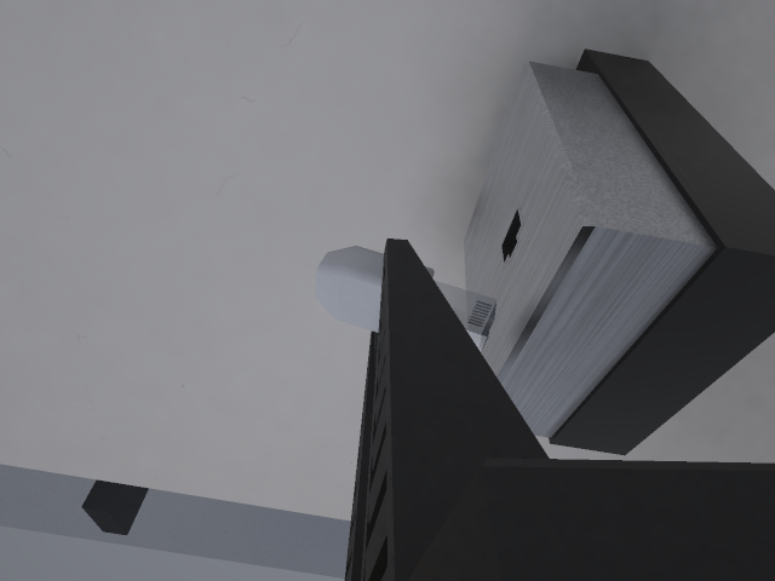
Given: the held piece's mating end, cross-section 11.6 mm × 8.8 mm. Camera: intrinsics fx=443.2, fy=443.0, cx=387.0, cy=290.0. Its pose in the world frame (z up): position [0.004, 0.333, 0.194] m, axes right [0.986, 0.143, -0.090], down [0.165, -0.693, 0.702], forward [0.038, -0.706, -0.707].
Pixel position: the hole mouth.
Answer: [511, 236]

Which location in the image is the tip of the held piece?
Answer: [487, 327]

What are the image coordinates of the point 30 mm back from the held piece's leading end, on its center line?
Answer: [361, 287]

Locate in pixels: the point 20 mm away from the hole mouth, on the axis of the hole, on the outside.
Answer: [431, 222]

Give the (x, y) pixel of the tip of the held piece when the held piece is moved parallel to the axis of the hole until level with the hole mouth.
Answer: [507, 330]

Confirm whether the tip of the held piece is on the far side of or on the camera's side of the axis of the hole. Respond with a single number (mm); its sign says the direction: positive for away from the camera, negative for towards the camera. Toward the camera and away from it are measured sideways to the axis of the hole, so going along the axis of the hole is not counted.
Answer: -10.5

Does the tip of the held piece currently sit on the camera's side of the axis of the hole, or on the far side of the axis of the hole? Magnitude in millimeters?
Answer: camera's side, 10.5 mm

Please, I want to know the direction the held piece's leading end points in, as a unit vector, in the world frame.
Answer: [0.98, 0.00, 0.19]

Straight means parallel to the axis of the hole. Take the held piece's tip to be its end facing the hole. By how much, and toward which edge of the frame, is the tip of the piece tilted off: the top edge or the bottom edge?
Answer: 7.2° toward the bottom edge

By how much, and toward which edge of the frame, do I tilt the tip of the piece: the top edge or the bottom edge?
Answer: 7.2° toward the top edge

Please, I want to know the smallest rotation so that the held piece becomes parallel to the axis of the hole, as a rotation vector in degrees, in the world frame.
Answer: [0, 11, 0]

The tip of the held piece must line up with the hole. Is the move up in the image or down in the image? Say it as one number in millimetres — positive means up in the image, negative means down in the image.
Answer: 22.0

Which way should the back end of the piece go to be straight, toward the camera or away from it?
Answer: Toward the camera, by 7.9°.
